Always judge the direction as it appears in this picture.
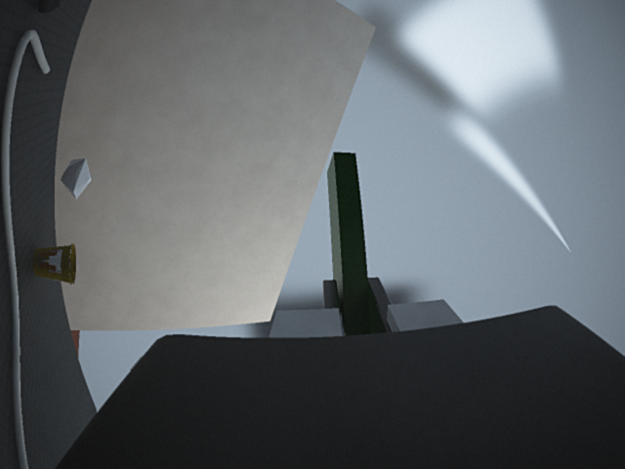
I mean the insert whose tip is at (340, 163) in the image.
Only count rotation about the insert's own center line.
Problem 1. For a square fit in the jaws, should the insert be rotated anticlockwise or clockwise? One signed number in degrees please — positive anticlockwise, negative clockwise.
9
